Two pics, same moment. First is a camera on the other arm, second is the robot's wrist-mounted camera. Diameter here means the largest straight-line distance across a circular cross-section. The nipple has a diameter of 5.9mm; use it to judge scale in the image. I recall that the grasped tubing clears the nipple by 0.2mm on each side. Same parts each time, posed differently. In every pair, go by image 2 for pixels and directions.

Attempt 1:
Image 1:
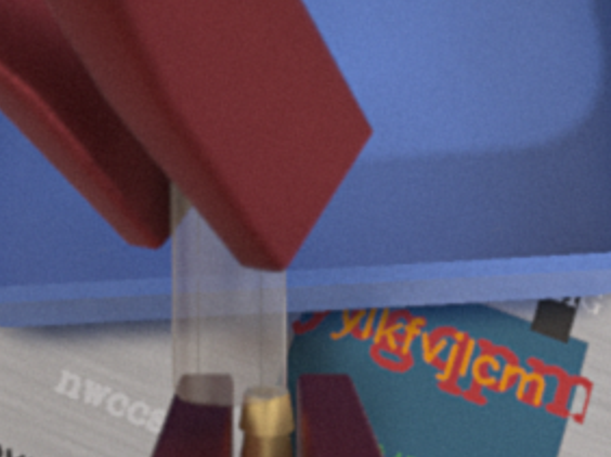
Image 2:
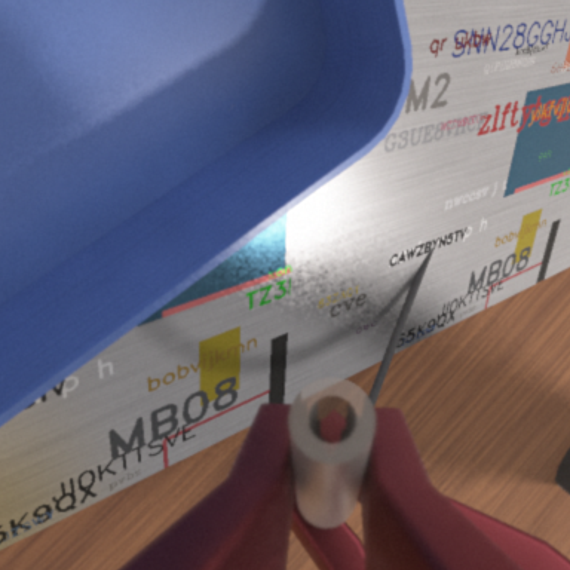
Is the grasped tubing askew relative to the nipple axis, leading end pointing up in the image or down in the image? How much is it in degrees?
0°
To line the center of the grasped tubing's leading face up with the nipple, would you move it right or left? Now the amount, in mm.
0.5 mm left
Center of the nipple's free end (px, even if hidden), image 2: (324, 466)
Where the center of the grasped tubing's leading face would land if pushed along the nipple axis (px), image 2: (326, 497)
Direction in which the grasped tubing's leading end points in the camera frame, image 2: [-0.03, 0.56, 0.83]

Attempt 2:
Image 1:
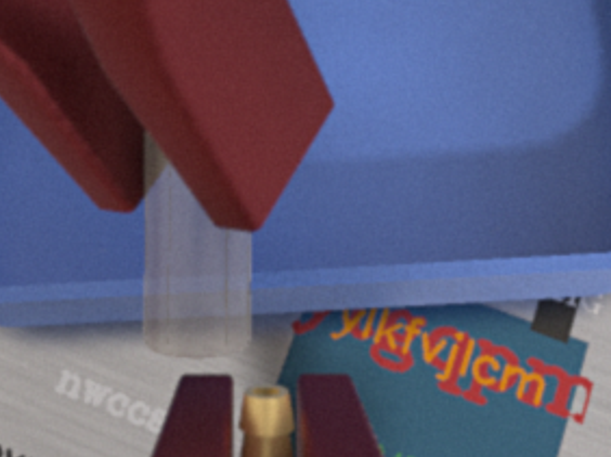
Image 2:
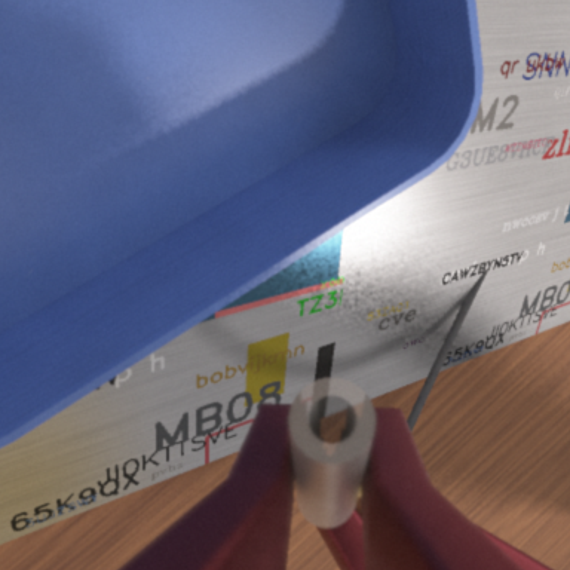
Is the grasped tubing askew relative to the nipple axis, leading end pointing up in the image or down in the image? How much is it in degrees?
0°
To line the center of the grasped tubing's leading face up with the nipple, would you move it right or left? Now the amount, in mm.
7.2 mm right
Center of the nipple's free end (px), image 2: (363, 485)
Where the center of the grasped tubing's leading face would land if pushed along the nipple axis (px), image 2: (327, 500)
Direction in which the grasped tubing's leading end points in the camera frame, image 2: [-0.03, 0.56, 0.83]

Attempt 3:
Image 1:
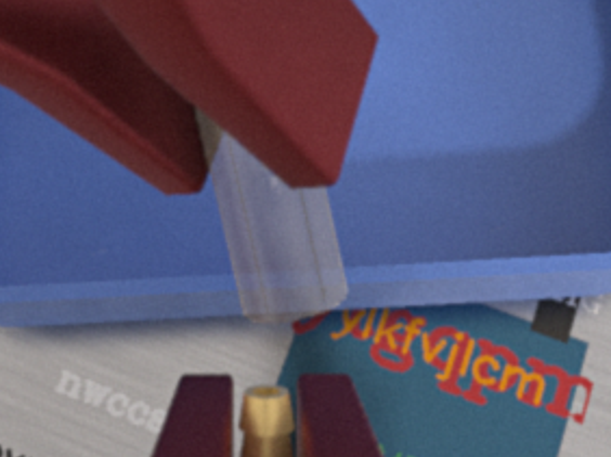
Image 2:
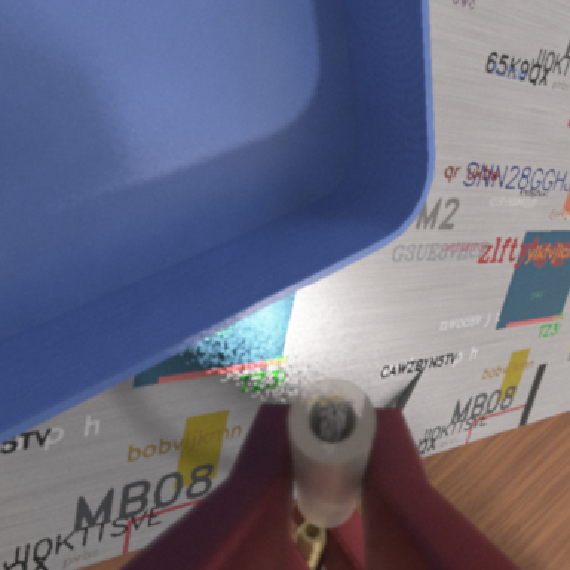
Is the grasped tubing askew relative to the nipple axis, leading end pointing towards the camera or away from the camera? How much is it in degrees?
14° away
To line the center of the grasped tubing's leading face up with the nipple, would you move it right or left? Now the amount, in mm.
0.7 mm left
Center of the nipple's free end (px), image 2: (312, 530)
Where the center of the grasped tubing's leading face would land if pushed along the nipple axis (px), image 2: (321, 515)
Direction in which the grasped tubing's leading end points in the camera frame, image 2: [-0.03, 0.56, 0.83]

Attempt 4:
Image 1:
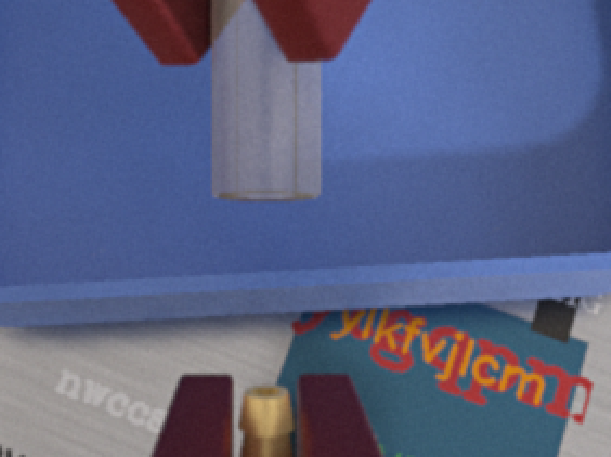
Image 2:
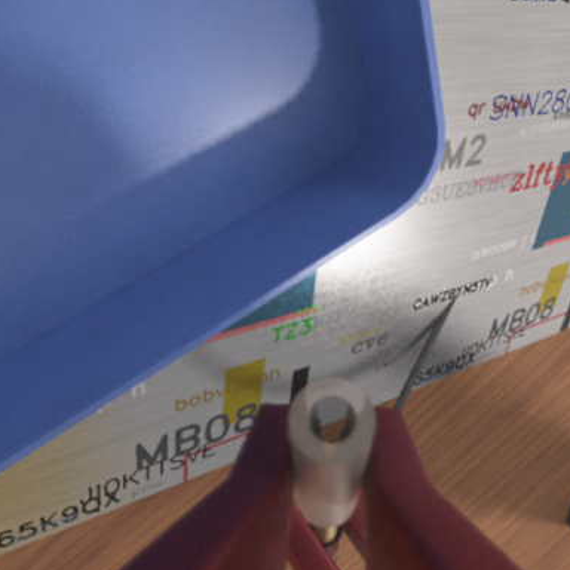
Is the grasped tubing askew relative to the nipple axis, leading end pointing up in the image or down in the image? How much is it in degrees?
0°
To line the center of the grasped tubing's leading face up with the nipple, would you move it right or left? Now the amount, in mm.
0.0 mm
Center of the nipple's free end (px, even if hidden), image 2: (325, 516)
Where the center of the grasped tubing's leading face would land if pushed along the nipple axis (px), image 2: (325, 516)
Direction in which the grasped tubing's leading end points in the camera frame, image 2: [-0.03, 0.56, 0.83]
